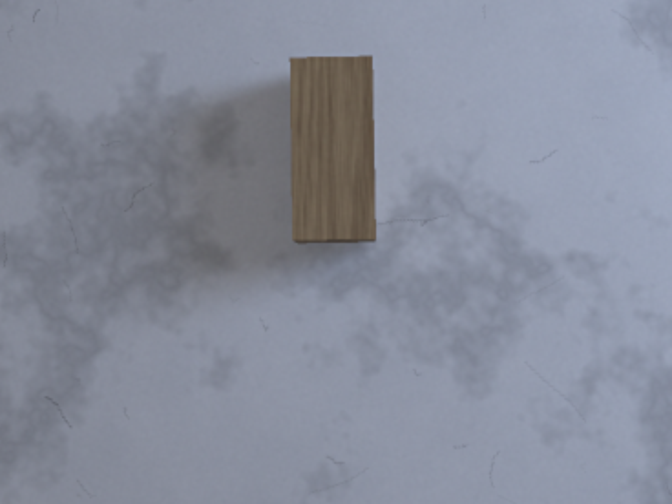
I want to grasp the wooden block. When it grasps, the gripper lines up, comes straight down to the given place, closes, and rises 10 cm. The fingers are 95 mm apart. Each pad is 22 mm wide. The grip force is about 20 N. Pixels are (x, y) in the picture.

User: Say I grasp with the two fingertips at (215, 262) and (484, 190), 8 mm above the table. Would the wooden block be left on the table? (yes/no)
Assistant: no
